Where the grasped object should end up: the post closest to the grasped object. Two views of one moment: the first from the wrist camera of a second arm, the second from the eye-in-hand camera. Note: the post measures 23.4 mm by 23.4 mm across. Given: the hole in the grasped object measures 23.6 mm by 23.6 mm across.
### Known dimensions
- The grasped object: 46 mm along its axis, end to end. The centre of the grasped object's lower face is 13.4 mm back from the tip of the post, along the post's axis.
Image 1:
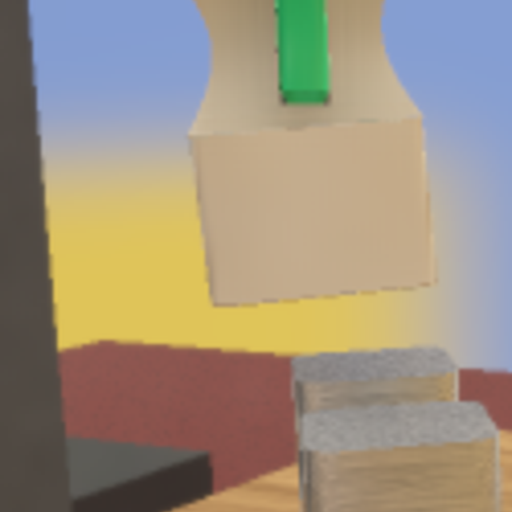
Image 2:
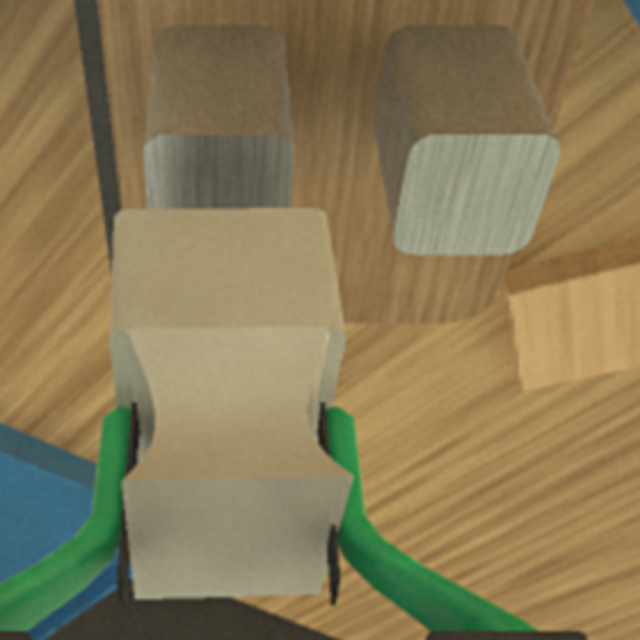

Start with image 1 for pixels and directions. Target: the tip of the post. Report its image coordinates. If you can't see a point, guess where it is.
(373, 363)

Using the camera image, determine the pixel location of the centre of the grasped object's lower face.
(324, 276)

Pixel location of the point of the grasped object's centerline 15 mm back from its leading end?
(313, 175)

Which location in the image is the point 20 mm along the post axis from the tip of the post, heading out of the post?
(366, 230)

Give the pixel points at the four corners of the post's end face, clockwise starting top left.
(290, 354), (442, 345), (461, 373), (295, 384)

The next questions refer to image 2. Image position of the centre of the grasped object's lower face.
(218, 284)

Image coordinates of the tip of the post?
(219, 198)

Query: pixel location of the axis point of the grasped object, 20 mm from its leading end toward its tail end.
(223, 383)

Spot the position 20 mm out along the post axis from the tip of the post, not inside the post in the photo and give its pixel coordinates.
(218, 282)

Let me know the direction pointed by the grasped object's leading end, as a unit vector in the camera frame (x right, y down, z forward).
[-0.05, -0.82, 0.57]

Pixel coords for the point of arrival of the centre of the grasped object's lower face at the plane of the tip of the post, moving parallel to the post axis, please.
(219, 229)

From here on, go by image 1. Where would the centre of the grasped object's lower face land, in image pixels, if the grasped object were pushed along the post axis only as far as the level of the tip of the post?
(329, 366)

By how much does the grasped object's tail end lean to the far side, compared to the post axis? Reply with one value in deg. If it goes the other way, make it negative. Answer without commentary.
-3

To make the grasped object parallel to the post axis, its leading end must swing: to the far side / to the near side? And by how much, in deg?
Near side, 3°

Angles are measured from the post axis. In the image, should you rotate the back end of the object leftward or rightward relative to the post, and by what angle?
Rightward, 3°

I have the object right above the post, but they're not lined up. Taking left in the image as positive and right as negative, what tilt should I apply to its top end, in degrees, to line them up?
-3°
